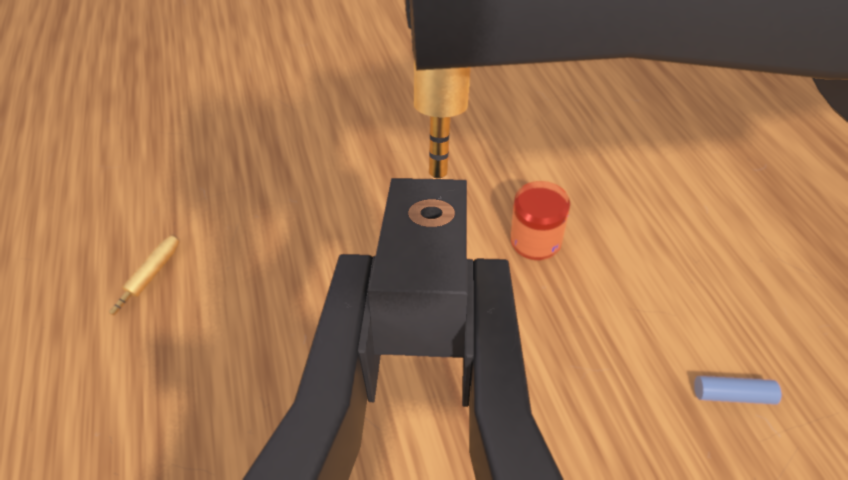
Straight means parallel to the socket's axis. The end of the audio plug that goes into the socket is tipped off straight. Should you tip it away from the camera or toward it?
toward
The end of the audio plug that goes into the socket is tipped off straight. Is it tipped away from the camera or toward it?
away
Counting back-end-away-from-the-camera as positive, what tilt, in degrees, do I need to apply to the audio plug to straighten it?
2 degrees
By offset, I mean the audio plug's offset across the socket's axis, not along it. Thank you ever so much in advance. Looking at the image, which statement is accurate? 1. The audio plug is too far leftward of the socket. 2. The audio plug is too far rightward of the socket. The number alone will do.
2
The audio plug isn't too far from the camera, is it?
Yes, it is.
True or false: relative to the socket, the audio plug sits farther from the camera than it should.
True
